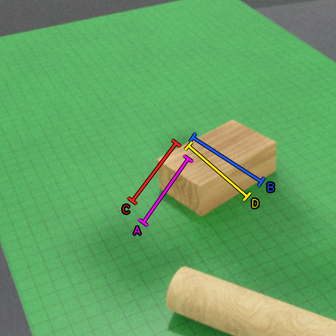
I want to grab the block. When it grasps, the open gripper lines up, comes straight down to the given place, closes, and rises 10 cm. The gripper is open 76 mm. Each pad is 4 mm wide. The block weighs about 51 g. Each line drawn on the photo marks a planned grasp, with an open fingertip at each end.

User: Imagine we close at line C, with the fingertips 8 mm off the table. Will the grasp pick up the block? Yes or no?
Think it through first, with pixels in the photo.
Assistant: Open fingertips: [132, 200] and [176, 143]
Way in: clear.
Between the pads: nothing. They close 5 mm to the side of it.
Answer: No
